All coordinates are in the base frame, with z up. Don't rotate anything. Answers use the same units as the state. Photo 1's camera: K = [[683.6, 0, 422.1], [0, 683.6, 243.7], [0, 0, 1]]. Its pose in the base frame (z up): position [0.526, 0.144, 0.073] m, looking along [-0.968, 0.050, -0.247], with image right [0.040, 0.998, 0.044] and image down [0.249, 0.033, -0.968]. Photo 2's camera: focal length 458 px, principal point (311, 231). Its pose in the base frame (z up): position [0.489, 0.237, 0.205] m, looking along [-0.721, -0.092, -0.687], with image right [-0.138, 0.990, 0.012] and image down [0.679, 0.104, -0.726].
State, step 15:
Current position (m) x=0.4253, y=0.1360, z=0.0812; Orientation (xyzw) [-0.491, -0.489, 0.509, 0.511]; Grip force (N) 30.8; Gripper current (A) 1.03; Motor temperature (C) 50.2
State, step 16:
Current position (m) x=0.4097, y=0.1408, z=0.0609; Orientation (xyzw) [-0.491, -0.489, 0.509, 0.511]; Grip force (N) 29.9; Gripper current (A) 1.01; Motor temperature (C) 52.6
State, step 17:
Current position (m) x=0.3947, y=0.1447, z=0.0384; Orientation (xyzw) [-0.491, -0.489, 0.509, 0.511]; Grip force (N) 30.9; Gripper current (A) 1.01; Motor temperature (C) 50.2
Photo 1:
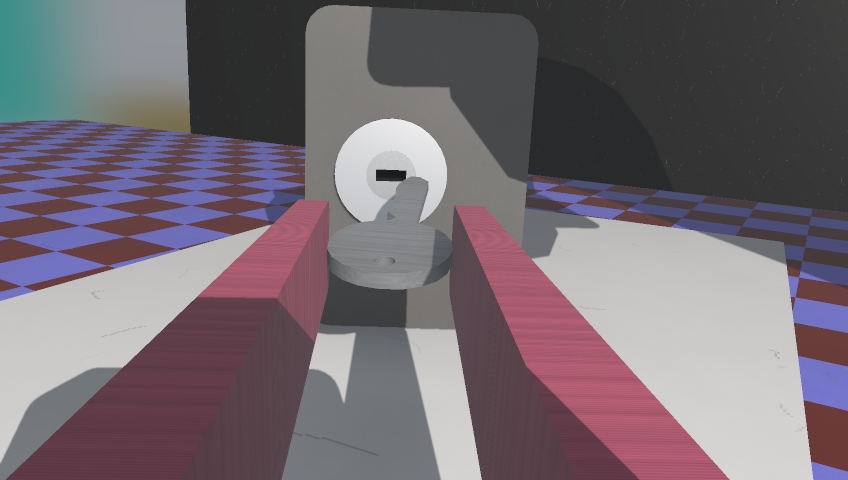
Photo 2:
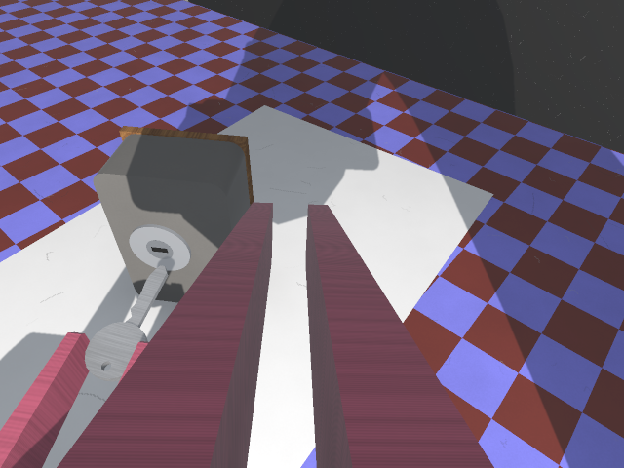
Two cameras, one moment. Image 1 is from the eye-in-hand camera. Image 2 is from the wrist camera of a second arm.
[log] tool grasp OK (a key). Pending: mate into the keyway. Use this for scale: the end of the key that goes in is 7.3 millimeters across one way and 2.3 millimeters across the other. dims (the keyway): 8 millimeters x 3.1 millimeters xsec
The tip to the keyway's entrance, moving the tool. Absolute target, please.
x=0.3837, y=0.1386, z=0.0379

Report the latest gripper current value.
1.01 A
